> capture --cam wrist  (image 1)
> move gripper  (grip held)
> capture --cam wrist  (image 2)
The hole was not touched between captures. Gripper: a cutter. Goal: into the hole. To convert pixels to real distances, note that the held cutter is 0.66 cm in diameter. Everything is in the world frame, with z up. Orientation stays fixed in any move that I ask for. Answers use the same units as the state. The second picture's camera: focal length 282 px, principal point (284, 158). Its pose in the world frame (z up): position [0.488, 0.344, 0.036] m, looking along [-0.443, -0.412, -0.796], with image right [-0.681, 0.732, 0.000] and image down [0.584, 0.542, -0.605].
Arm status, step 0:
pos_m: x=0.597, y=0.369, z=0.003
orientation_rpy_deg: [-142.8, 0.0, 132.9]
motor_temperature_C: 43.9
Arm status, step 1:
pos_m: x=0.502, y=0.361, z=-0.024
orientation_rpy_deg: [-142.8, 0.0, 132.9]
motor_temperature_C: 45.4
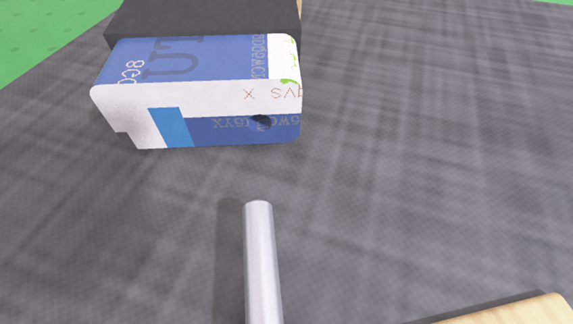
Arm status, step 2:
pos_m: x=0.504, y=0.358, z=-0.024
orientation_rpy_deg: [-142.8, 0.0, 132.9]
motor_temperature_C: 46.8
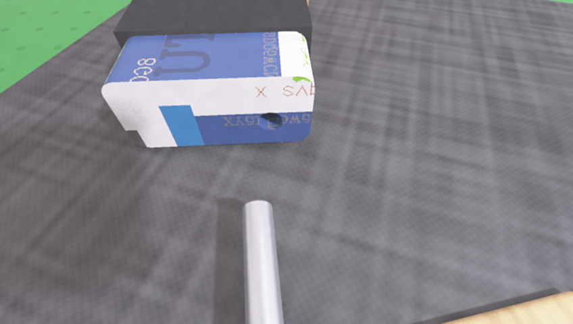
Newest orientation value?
[-142.8, 0.0, 132.9]
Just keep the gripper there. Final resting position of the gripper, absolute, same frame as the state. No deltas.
x=0.504, y=0.358, z=-0.024
